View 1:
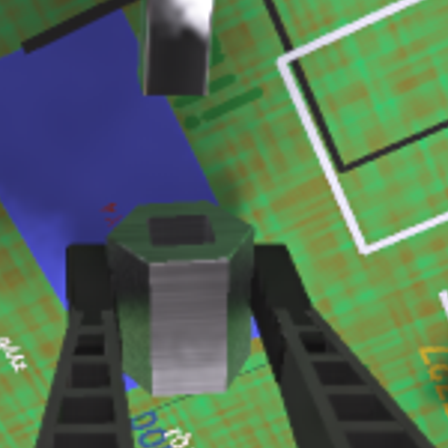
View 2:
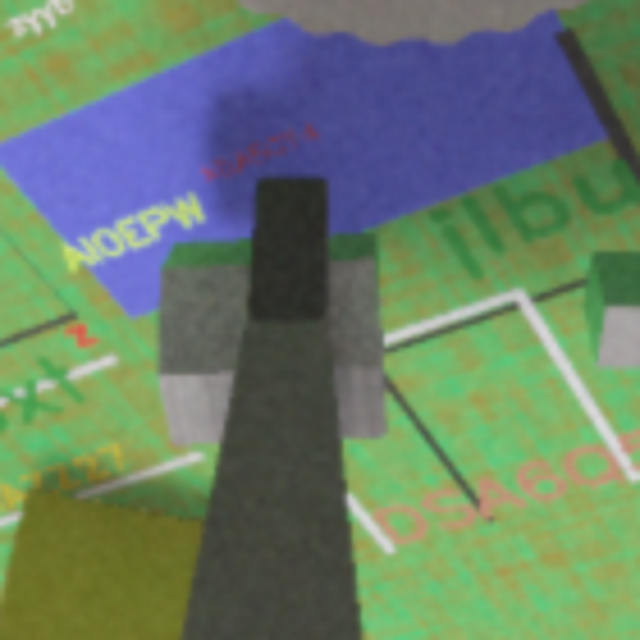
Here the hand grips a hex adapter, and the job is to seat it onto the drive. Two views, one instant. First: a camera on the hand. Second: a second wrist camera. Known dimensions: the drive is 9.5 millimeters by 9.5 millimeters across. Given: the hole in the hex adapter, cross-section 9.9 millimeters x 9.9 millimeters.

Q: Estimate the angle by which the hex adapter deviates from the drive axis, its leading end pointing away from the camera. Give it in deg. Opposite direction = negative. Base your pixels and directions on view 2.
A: -2.4
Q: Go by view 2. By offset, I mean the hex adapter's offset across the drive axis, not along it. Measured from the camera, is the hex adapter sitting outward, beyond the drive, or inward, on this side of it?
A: Outward
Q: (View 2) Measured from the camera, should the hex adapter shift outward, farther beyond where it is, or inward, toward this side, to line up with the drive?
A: Inward
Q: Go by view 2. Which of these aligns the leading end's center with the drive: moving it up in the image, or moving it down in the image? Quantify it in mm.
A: up, 2.6 mm
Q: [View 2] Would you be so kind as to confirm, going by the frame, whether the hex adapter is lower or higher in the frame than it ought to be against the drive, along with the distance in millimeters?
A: Lower, 2.6 mm
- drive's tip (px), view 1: [171, 84]
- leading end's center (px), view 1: [180, 230]
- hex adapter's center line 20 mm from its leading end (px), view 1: [180, 337]
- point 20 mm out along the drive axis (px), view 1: [164, 205]
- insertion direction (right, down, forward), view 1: [0.01, -0.90, -0.45]
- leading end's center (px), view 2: [382, 331]
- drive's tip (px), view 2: [594, 308]
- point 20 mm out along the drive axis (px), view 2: [415, 308]
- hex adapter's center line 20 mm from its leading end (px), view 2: [207, 339]
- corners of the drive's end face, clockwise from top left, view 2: [591, 248], [605, 310], [596, 370], [583, 307]
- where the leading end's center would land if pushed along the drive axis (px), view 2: [593, 332]
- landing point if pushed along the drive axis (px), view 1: [189, 87]
